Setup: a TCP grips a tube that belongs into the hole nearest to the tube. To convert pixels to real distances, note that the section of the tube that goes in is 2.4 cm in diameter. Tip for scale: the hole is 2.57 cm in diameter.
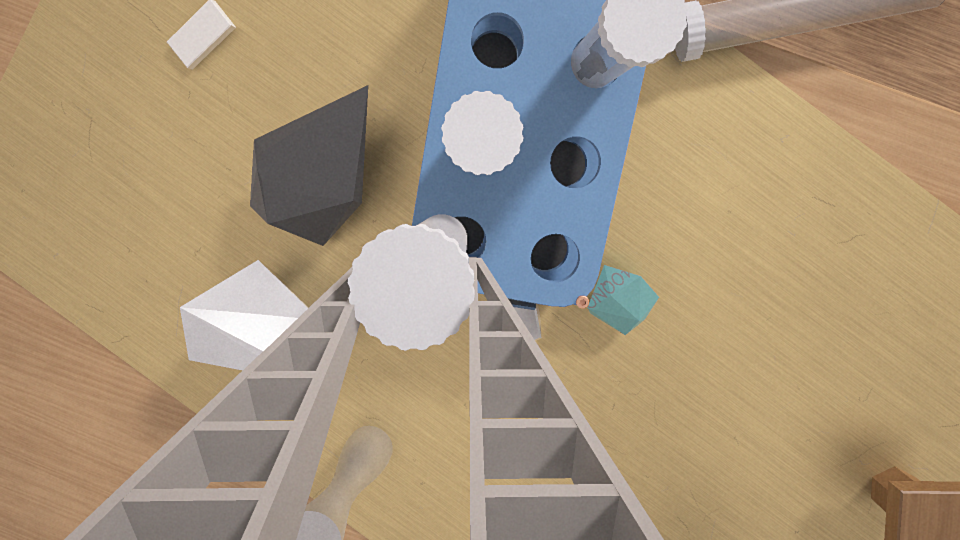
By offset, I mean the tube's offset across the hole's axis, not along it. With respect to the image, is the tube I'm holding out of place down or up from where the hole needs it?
up
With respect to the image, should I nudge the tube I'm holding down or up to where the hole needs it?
down
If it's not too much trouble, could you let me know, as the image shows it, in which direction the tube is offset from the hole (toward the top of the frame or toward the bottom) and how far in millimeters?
Toward the top of the frame, 3 mm
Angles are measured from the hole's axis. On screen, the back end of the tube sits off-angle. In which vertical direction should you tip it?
Down
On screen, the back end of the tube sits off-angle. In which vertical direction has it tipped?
Up
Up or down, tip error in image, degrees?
Down 2°
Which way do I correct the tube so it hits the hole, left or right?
right
